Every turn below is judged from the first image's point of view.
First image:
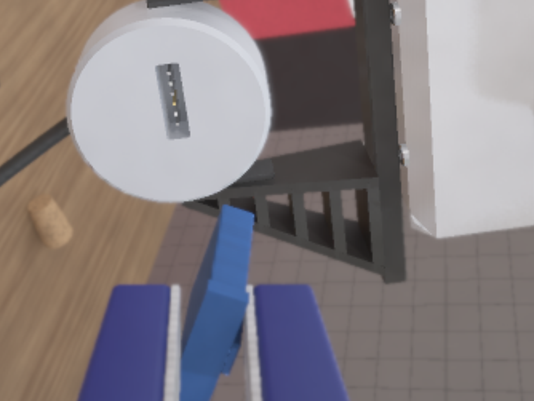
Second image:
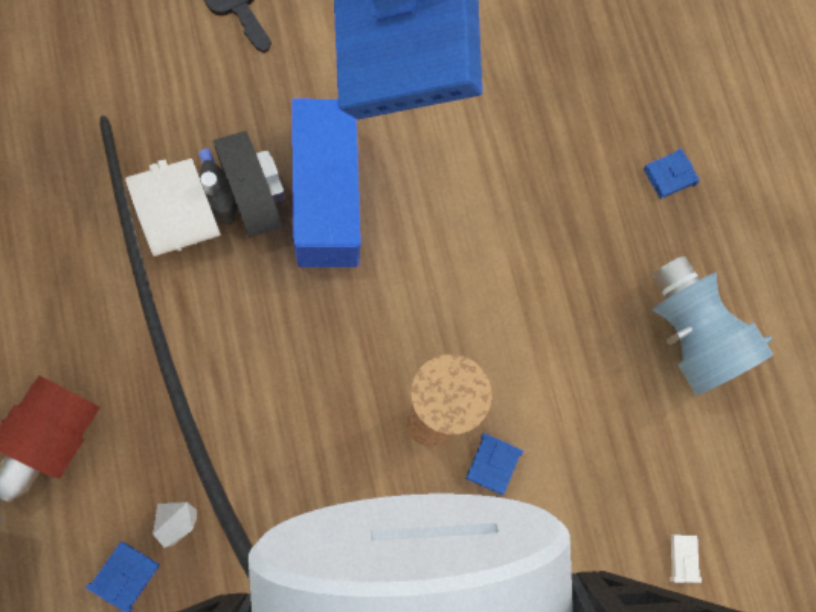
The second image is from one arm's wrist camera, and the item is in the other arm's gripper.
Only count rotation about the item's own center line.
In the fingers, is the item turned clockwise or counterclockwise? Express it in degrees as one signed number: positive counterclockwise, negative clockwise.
-17
